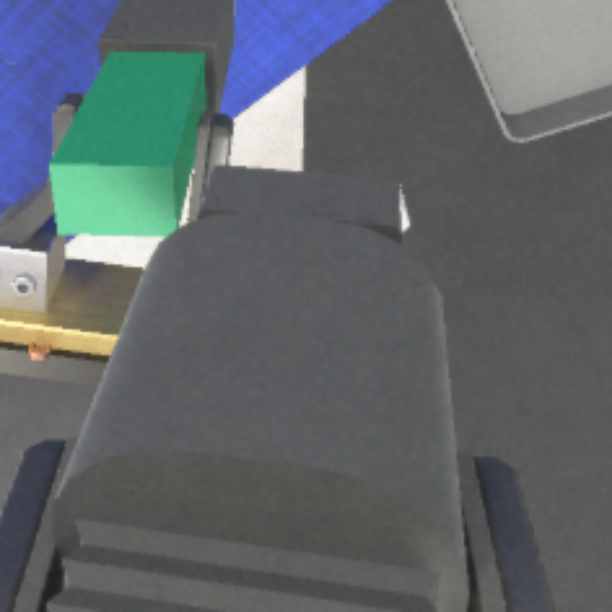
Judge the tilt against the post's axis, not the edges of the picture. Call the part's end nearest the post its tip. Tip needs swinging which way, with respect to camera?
Away from the camera.

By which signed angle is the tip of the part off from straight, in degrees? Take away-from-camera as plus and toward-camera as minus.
-3°

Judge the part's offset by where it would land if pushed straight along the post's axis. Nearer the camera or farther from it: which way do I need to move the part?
Farther from it.

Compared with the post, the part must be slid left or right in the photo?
Left

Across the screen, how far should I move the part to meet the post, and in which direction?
32.1 mm to the left

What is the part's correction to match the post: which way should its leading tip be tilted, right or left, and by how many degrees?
Left, 5 degrees

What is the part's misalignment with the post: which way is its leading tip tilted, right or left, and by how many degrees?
Right, 5 degrees
